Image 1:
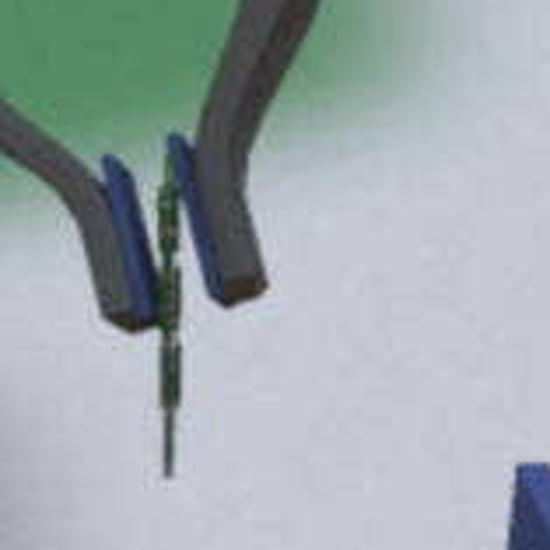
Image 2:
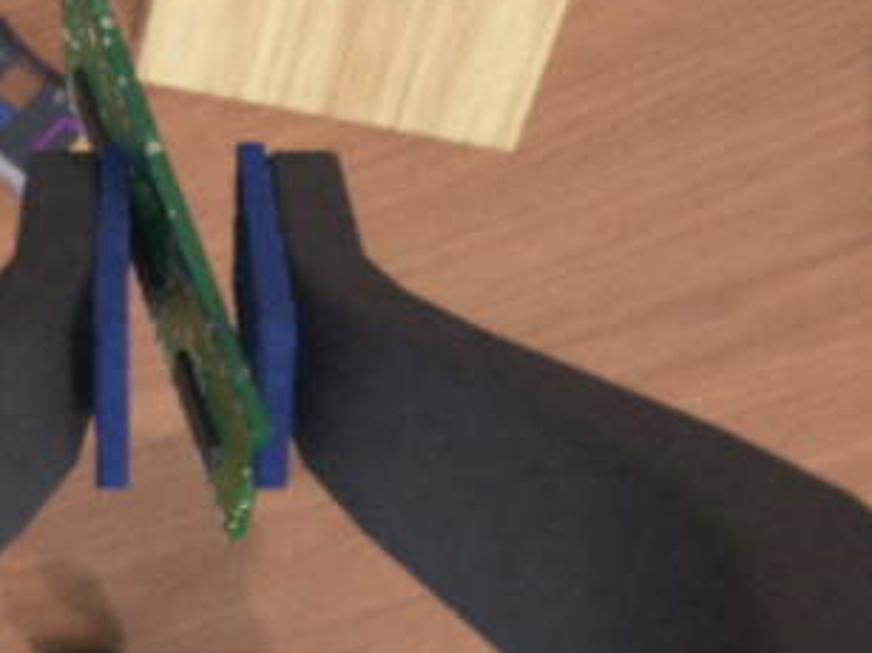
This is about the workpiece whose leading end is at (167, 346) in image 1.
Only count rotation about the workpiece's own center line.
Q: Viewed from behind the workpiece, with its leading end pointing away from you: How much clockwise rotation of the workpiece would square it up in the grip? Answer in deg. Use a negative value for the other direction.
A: 18
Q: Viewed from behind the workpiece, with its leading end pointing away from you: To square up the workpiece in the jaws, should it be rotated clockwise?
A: Yes
